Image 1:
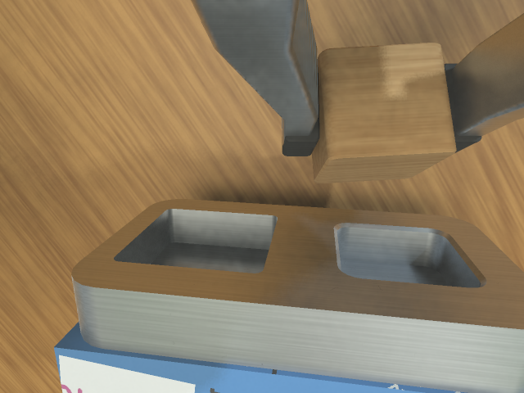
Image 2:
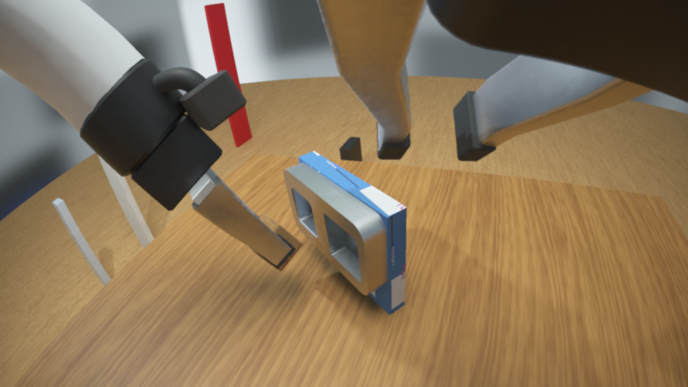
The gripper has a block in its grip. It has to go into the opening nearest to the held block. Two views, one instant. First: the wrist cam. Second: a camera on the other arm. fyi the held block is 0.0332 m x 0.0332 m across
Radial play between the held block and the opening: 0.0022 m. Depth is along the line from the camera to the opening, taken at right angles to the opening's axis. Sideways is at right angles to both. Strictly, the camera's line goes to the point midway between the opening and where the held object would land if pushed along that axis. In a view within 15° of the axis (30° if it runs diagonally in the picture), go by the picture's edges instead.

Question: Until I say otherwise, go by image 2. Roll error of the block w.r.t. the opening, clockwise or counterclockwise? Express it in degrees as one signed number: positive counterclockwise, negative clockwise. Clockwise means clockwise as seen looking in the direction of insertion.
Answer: +8.2
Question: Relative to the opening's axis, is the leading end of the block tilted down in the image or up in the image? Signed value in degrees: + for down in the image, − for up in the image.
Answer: -26.5
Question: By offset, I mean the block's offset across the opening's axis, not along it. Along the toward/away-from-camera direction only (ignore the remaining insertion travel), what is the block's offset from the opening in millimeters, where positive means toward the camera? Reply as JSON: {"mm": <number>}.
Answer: {"mm": 9}
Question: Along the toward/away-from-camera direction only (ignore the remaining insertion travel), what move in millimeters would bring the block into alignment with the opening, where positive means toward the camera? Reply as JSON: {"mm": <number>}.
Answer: {"mm": -9}
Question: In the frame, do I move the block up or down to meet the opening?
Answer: up
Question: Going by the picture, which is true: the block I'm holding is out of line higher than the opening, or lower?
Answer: lower
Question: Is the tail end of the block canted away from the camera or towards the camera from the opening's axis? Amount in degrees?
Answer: 10.3 deg away
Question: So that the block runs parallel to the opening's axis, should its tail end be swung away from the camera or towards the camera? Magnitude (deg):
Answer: 10.3 deg towards
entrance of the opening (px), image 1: [399, 249]
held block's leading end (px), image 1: [376, 170]
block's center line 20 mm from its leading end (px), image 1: [369, 105]
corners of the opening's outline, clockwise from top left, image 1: [336, 223], [443, 230], [488, 287], [342, 274]
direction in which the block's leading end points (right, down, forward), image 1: [0.06, 0.98, -0.17]
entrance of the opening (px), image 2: [303, 212]
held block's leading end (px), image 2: [283, 228]
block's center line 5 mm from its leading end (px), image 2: [279, 232]
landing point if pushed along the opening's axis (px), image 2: [308, 216]
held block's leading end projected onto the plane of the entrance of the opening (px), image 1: [367, 249]
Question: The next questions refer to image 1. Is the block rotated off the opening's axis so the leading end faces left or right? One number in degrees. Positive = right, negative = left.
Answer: +13.2
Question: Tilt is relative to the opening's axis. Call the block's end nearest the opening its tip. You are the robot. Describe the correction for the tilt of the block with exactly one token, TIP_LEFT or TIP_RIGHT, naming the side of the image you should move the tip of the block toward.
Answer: TIP_LEFT
